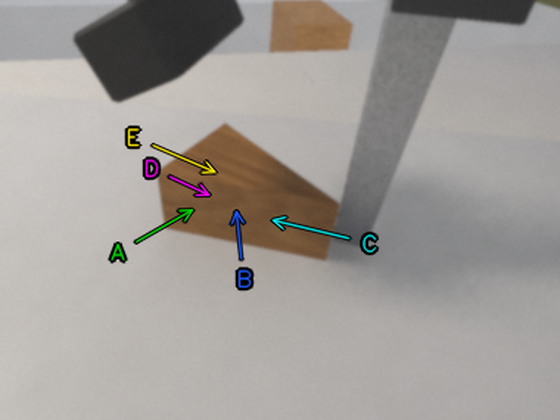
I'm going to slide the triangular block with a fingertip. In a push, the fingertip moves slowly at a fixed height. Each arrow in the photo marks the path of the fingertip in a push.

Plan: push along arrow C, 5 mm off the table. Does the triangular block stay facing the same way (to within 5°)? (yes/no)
no
